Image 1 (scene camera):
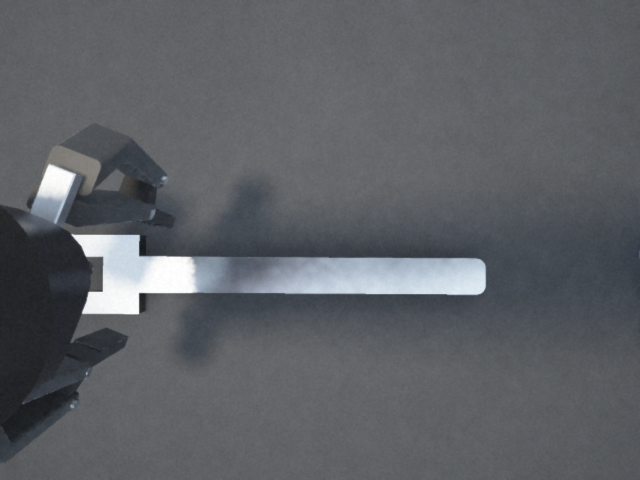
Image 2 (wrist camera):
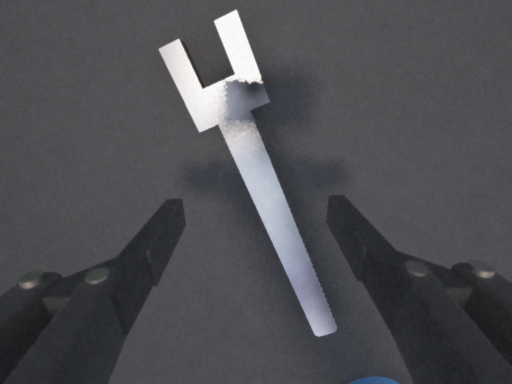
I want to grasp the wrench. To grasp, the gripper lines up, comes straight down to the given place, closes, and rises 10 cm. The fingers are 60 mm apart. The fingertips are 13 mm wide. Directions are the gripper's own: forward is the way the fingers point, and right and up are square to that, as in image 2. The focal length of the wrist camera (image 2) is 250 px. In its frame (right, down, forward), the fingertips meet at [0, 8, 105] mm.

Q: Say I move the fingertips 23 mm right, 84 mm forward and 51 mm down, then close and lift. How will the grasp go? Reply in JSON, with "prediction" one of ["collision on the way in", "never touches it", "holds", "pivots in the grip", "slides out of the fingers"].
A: {"prediction": "never touches it"}
